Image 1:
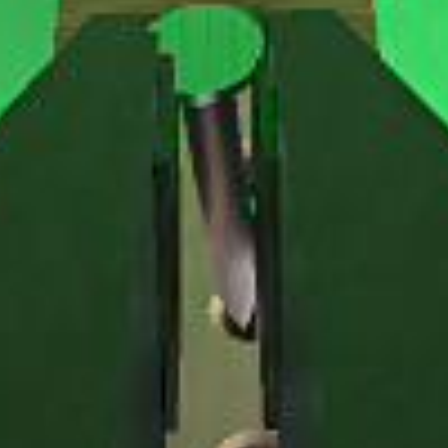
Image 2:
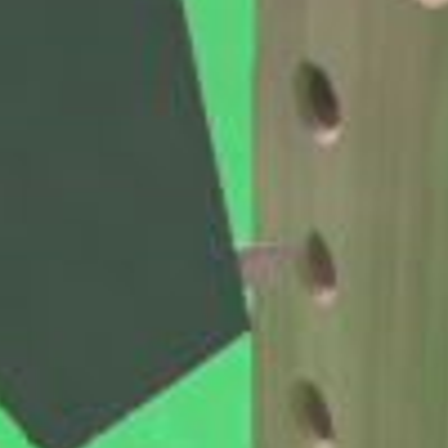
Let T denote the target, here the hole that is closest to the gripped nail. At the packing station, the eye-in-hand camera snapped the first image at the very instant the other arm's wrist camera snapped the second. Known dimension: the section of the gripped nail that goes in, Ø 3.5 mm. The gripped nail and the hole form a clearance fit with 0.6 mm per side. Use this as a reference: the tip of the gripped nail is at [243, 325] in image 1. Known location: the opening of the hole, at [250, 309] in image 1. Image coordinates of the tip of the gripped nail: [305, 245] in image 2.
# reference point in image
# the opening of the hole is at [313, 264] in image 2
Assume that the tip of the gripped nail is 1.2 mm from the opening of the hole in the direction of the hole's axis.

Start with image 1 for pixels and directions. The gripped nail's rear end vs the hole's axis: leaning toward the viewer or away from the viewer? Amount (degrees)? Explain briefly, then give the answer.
If it were straight, the gripped nail would be seen about 37° from end-on
It's seen about 36° from end-on
Its rear end leans 37 - 36 = 1° toward the viewer, so its leading end points away from the viewer
=> 1° toward
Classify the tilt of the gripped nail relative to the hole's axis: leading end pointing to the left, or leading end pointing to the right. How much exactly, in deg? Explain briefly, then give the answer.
Leading end at [243, 325]
20 mm back along its center line: [216, 148]
If it were straight, that would be at [229, 143]
The difference has a component of 14.2 px to the left
At about 15.25 px/mm, that's 14.2 / 15.25 = 0.9 mm
Its rear end leans asin(0.9 / 20) = 3° that way, so its leading end points to the right
=> 3° right
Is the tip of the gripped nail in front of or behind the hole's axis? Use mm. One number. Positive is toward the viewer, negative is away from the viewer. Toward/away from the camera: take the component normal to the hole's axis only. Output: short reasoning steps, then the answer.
Image 1: leading end at [243, 325], hole at [250, 309]
Image 2: leading end at [305, 245], hole at [313, 264]
Let g be the gap along the axis, d the offset away from image 1's camera, and s the offset to the right in image 1
s ≈ -0.7 mm
In image 1 it looks -1.2 mm out along the axis: 0.6 g + 0.8 d = -1.2
In image 2 it looks 0.2 mm out along the axis: 0.89 g + 0.26 d + 0.38 s = 0.2
Solving: g = 1.2 mm, d = -2.4 mm
=> 2.4
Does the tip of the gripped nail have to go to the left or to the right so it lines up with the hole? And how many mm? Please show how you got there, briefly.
Leading end at [243, 325], hole at [250, 309]
Gap along the axis ≈ 1.2 mm
Pushed straight in, it lands at [243, 334]
Its miss has a component of 8.9 px to the left
Scale that way ≈ 13.32 px/mm
Offset = 8.9 / 13.32 = 0.7 mm
=> 0.7 mm right
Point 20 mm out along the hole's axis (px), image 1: [238, 129]
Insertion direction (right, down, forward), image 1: [0.05, 0.73, 0.68]
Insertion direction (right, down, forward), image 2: [0.85, -0.32, 0.42]
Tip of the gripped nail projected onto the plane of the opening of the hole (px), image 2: [318, 241]
